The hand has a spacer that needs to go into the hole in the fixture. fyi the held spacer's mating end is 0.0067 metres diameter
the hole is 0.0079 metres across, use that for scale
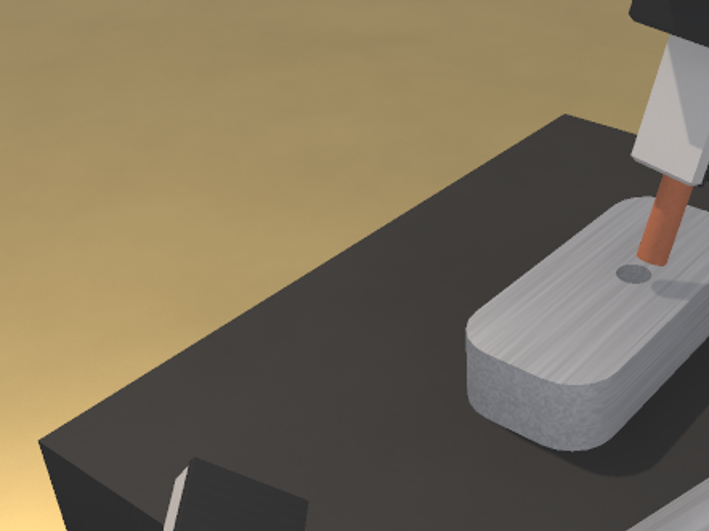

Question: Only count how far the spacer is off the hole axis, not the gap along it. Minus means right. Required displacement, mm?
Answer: 3.5 mm
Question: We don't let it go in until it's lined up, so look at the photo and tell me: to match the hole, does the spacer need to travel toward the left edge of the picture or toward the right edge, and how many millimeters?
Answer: Toward the left edge, 3.5 mm
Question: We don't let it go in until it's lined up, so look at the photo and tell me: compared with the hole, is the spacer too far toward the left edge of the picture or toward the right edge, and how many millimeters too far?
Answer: Toward the right edge, 3.5 mm
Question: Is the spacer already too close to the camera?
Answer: Yes
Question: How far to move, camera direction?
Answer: 3.0 mm away from the camera.
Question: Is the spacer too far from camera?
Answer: No
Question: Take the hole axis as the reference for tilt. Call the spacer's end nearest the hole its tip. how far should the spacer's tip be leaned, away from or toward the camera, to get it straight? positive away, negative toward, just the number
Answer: +15.6°
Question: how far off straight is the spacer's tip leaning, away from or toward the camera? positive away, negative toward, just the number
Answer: -15.6°
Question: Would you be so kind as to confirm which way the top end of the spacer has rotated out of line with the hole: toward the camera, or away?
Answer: Away
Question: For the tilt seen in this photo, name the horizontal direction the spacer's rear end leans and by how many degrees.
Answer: Right, 13.0°
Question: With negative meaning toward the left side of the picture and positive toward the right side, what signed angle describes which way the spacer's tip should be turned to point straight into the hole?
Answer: +13.0°
